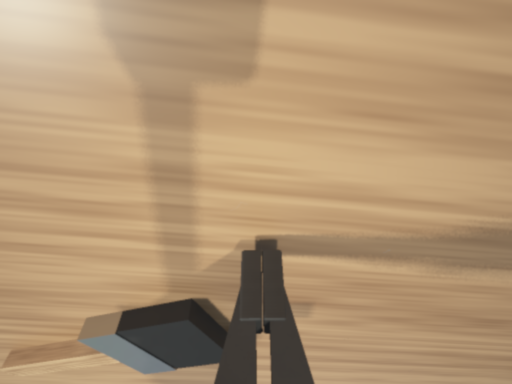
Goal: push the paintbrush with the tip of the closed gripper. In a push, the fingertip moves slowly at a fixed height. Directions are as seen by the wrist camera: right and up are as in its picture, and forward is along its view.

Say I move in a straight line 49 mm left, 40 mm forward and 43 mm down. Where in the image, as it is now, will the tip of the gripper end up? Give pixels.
(172, 319)

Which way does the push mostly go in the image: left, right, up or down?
left

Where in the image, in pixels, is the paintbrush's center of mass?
(130, 346)

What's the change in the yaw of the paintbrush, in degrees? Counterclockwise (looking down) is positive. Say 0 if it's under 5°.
0
